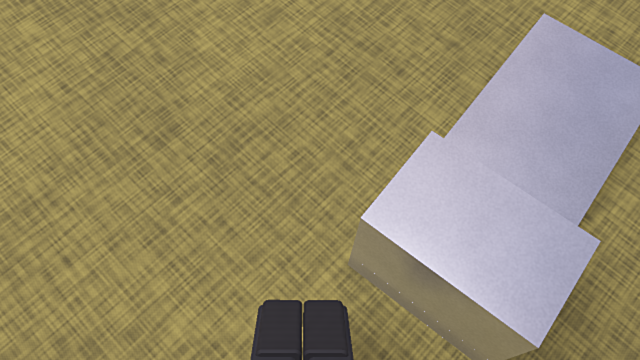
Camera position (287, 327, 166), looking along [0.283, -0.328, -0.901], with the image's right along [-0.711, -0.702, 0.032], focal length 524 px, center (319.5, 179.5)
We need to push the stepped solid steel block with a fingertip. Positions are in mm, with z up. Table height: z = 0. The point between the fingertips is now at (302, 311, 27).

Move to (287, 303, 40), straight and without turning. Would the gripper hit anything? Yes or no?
No

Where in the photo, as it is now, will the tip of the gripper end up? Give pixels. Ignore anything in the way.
(375, 349)

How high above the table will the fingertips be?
40 mm
